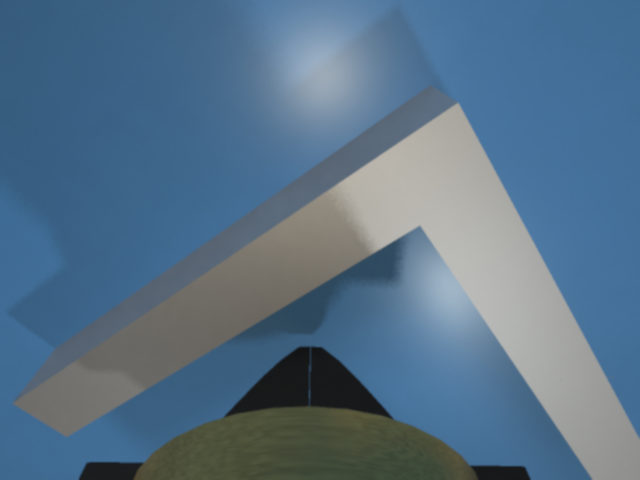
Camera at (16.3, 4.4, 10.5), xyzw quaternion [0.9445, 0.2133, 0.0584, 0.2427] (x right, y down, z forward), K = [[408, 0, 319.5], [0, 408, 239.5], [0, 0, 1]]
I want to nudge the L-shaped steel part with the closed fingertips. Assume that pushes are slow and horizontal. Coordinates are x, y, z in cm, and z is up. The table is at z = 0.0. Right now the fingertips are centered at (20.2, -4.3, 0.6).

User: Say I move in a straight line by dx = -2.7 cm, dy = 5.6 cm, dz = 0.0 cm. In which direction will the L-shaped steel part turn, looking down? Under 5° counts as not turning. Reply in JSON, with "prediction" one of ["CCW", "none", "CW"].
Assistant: {"prediction": "CW"}
